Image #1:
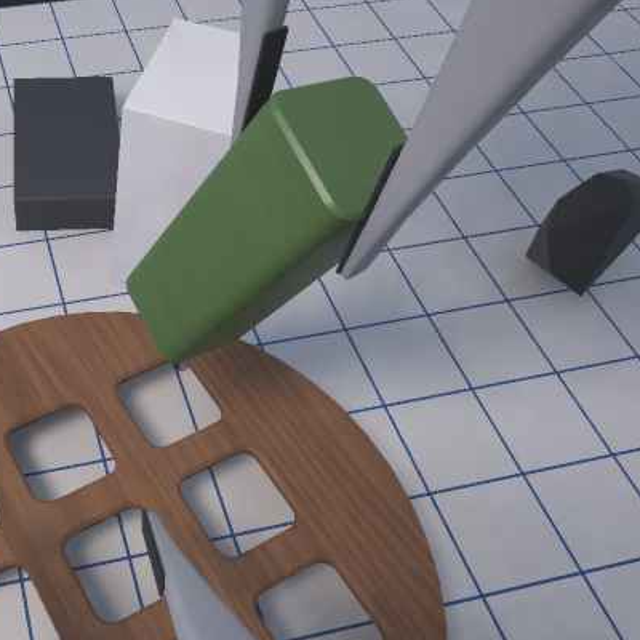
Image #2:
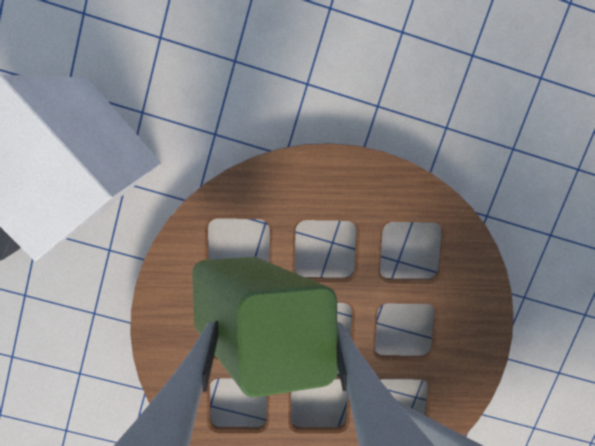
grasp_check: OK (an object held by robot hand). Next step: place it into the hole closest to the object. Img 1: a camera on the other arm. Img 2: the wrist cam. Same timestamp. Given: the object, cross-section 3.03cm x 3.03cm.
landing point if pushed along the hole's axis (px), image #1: [162, 400]

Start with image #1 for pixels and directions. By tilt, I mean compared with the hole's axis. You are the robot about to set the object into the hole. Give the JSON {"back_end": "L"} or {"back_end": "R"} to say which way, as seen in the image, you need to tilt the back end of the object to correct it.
{"back_end": "L"}
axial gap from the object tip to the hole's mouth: 55 mm
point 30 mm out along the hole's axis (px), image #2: [234, 268]
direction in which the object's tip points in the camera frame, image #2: [-0.34, -0.05, 0.94]
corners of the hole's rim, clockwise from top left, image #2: [207, 219], [269, 220], [268, 279], [207, 278]
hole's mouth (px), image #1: [169, 398]
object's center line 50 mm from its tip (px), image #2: [263, 320]

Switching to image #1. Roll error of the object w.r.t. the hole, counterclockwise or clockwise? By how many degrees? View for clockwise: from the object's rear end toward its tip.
counterclockwise, 1 degree
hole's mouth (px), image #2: [238, 249]
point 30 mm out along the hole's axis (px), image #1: [180, 352]
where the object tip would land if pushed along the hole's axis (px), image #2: [238, 255]

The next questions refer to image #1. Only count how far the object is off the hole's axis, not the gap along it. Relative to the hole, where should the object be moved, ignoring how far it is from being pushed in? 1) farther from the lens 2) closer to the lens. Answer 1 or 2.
1
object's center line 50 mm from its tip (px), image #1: [278, 216]
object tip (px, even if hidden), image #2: [229, 294]

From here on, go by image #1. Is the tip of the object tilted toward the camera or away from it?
away

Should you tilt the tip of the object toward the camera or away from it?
toward
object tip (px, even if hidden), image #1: [183, 308]

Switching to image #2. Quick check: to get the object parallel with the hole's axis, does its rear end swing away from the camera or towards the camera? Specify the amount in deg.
away, 14 degrees
